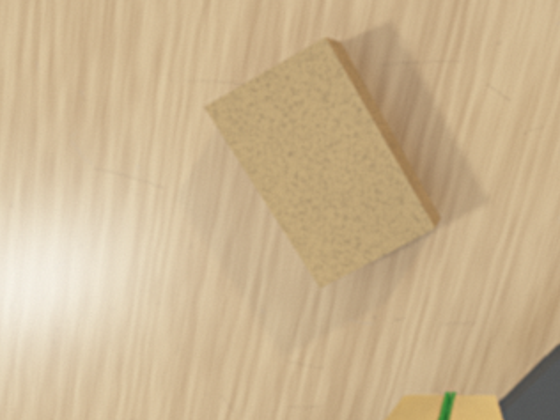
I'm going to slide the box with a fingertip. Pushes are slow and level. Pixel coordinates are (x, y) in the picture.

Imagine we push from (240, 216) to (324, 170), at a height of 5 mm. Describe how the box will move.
It slides along with almost no turn.

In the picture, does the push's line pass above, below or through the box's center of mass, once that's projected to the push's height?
Through it
